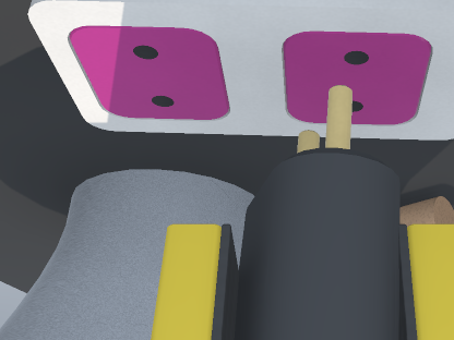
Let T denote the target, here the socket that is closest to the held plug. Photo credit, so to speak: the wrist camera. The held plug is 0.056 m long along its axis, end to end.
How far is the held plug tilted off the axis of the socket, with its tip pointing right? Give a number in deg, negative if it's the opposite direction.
2
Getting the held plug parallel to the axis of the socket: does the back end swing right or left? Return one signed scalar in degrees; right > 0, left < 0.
2
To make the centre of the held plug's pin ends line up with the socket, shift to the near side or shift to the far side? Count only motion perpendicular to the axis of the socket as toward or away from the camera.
far side
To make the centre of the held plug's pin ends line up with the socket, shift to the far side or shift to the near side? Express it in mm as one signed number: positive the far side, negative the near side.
4.5
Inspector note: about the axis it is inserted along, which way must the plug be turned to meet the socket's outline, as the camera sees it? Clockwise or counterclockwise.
counterclockwise
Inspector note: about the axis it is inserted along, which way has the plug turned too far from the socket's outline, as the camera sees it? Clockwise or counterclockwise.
clockwise
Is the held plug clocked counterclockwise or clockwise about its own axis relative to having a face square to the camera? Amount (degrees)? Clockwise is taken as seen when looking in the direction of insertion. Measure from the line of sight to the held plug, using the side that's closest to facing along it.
clockwise, 17°
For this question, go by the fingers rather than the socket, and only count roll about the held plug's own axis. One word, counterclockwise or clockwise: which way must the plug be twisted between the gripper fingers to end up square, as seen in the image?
counterclockwise
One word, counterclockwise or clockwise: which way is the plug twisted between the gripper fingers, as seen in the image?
clockwise
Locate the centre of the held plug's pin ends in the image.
x=324, y=112
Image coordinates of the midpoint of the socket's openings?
x=354, y=83
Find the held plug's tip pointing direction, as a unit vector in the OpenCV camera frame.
[0.07, -0.84, 0.53]
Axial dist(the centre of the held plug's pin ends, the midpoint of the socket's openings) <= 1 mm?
no
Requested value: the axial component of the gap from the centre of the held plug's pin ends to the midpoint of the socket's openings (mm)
9.6 mm
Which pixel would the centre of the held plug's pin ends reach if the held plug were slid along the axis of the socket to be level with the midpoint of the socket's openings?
x=325, y=71
